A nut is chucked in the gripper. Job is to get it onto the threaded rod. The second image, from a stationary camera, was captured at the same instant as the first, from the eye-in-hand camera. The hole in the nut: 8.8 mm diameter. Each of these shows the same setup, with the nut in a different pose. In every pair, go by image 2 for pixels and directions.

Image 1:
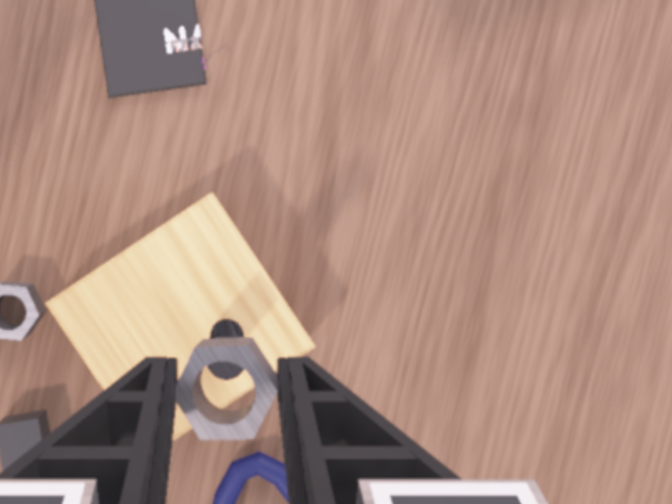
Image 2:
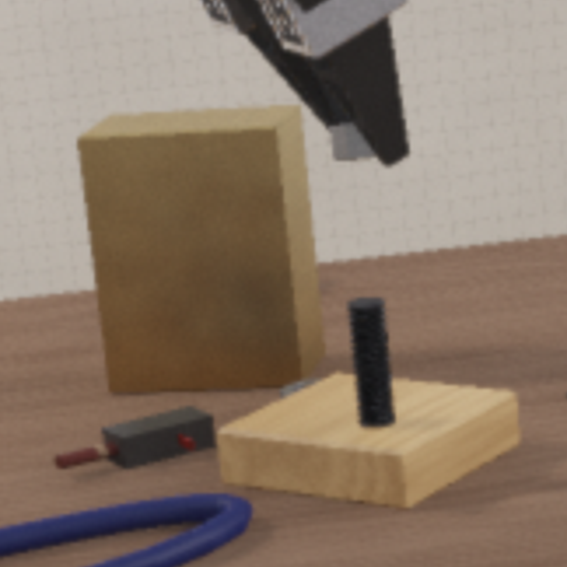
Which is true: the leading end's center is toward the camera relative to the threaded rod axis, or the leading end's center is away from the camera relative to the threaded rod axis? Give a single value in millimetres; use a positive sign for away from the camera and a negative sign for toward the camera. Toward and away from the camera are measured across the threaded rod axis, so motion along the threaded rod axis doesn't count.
0.7
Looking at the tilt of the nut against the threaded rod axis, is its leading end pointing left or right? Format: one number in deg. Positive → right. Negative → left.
2
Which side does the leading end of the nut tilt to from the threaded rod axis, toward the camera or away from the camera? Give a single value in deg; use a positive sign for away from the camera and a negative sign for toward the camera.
-8
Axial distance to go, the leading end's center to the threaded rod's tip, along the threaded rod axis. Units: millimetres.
28.9 mm

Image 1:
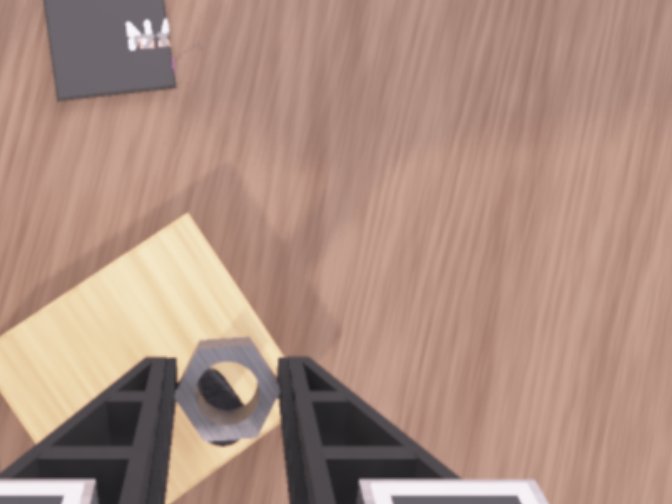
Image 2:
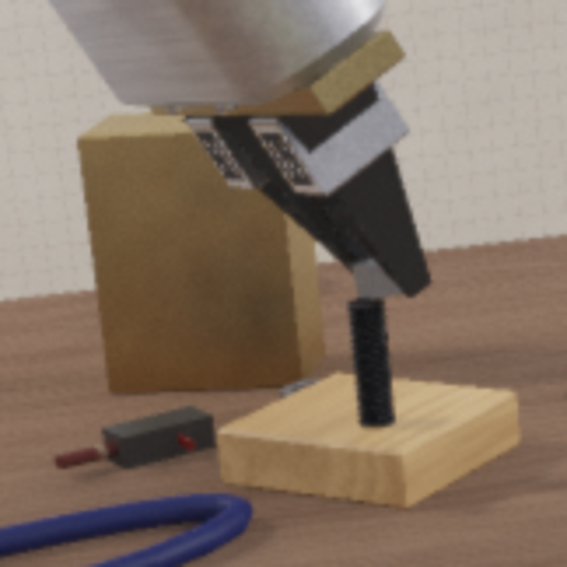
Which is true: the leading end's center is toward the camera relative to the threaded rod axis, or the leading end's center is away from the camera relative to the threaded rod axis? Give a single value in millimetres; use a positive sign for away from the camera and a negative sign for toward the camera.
1.8
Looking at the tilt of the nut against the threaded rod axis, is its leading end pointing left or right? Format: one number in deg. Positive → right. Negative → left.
7
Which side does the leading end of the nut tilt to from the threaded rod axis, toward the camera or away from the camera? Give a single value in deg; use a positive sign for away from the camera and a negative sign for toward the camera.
-6
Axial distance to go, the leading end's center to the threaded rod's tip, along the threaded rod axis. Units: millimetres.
1.1 mm

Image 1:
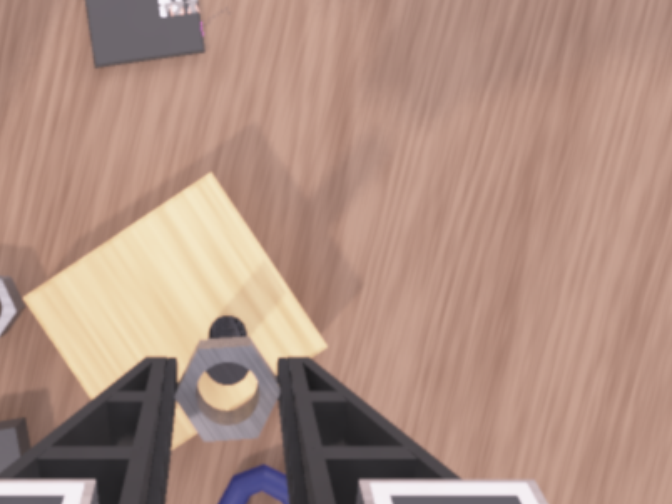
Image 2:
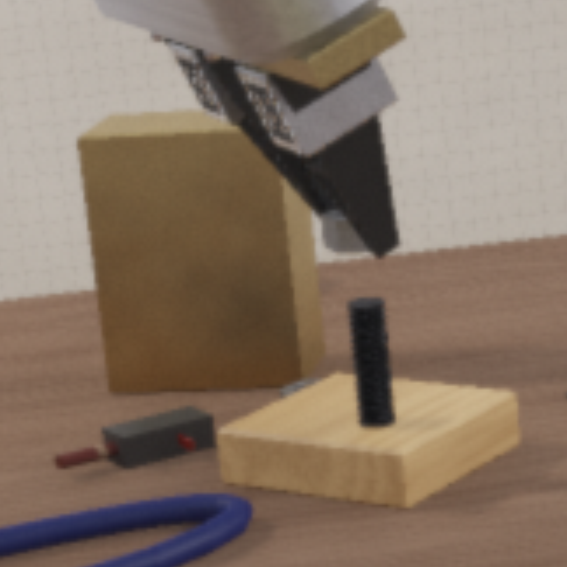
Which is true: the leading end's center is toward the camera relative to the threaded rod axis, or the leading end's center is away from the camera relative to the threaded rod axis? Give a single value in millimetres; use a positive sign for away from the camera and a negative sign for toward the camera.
0.0
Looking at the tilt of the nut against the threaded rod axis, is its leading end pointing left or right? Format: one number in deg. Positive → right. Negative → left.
0
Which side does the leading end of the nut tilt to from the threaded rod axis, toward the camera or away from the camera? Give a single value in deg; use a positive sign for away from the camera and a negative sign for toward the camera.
0
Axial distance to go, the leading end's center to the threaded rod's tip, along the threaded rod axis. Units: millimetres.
11.4 mm

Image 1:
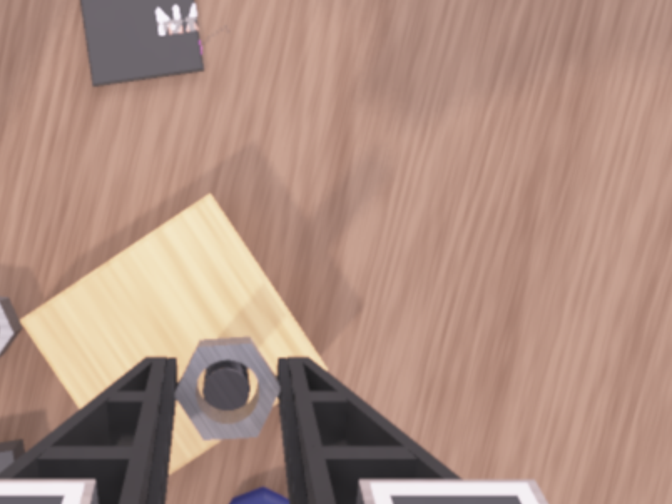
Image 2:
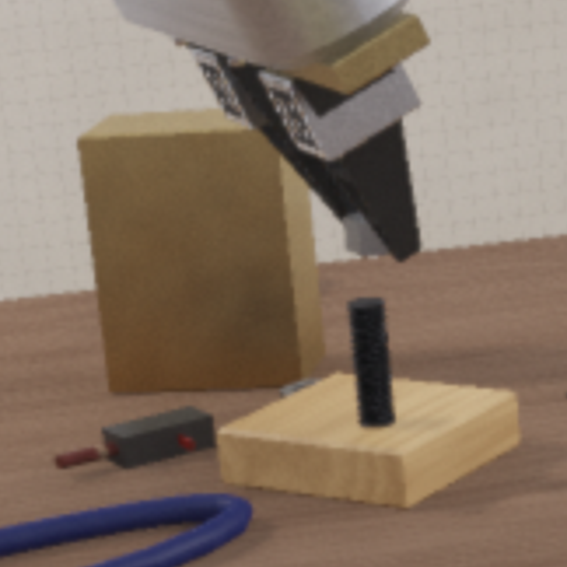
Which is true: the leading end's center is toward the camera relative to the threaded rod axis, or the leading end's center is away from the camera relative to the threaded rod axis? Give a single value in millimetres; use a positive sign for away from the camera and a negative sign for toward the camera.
1.4
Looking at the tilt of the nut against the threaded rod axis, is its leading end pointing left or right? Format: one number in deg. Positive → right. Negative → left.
-2
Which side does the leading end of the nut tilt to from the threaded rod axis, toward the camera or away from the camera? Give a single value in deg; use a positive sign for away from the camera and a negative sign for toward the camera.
-1
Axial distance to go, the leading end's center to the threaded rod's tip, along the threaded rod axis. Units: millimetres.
10.0 mm

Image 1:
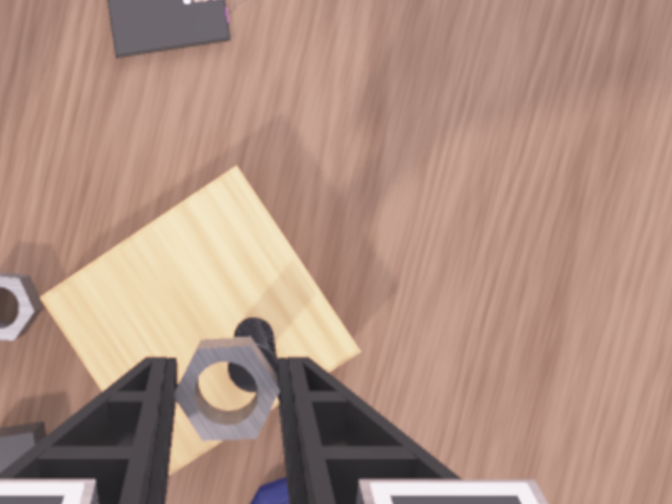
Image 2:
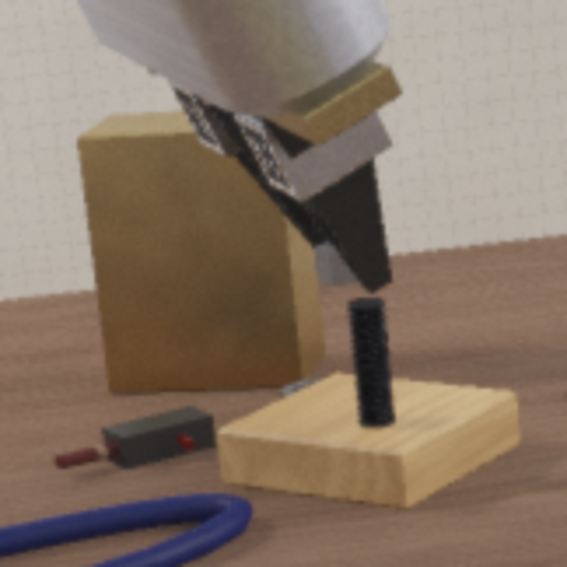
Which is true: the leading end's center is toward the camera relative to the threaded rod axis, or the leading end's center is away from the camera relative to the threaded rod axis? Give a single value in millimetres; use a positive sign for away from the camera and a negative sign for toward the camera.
3.0
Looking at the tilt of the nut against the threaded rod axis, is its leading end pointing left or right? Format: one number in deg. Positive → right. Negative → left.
0
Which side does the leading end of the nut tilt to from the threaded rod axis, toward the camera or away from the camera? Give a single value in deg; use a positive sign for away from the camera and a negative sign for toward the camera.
0
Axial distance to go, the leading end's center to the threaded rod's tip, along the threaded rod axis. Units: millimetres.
4.2 mm

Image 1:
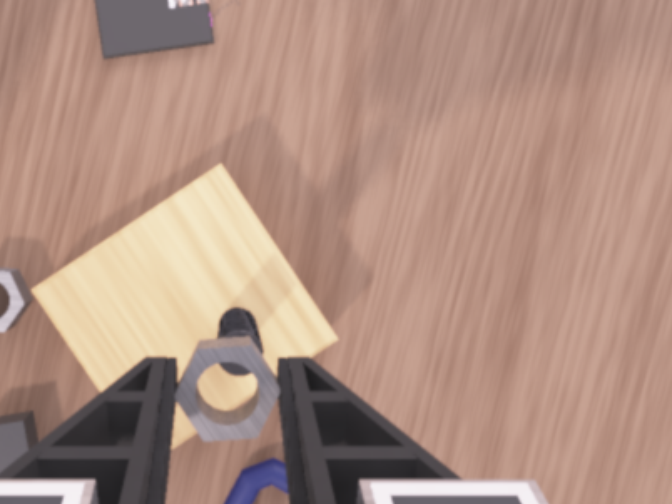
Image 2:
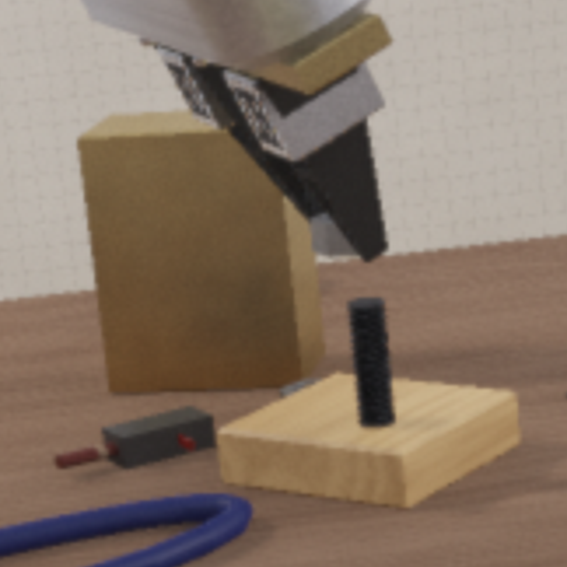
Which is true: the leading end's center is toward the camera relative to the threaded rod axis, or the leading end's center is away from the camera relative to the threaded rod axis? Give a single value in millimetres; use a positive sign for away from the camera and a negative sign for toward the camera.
1.3
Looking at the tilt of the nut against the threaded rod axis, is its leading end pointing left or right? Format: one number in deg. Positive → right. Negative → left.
0
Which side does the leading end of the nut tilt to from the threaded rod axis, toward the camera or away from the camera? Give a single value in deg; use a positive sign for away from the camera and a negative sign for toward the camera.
0
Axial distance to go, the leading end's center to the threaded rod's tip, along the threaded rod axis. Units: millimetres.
10.5 mm
